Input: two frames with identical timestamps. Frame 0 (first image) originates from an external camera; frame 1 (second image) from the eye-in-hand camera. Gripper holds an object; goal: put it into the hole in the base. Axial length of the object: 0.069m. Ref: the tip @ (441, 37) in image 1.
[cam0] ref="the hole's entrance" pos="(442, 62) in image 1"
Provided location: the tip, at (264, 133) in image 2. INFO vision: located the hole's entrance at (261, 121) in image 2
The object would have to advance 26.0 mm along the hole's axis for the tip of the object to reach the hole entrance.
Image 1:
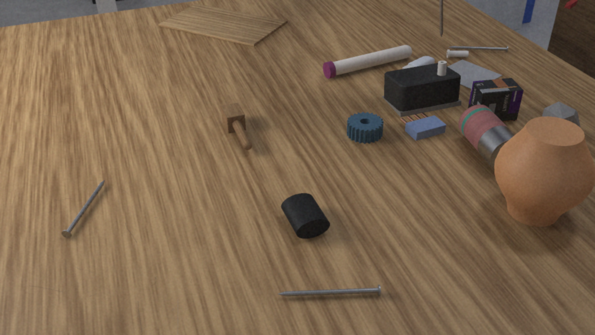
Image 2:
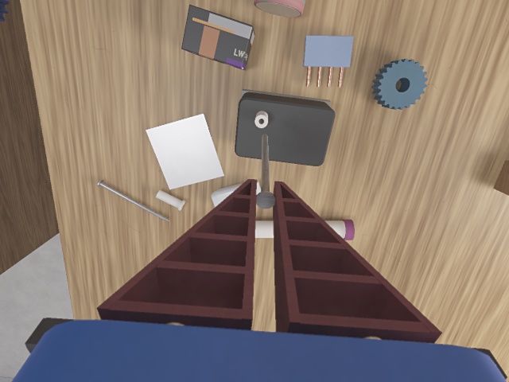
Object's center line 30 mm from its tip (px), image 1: (441, 6)
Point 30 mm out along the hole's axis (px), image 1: (444, 32)
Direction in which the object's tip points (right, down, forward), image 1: [0.11, 0.89, 0.43]
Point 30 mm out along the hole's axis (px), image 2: (259, 133)
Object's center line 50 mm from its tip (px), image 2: (265, 175)
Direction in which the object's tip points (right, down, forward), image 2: [0.03, -0.53, 0.85]
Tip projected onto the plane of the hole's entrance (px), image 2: (265, 123)
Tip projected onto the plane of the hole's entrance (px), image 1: (439, 62)
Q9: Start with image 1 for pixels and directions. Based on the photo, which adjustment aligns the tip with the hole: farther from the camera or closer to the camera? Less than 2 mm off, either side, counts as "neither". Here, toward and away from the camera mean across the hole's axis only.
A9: neither
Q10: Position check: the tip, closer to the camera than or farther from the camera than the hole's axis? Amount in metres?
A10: Closer, 0.001 m
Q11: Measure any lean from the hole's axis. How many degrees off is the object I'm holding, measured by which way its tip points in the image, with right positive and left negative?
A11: 4°
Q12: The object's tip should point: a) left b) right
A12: a
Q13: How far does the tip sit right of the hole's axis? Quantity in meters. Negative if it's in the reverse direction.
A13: -0.003
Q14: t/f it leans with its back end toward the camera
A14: false
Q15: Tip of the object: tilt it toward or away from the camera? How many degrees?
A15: Away, 3°
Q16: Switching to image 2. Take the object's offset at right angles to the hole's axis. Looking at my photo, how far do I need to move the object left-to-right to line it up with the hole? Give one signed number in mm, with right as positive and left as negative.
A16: -3 mm
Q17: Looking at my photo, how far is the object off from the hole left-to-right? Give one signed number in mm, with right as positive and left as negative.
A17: +3 mm
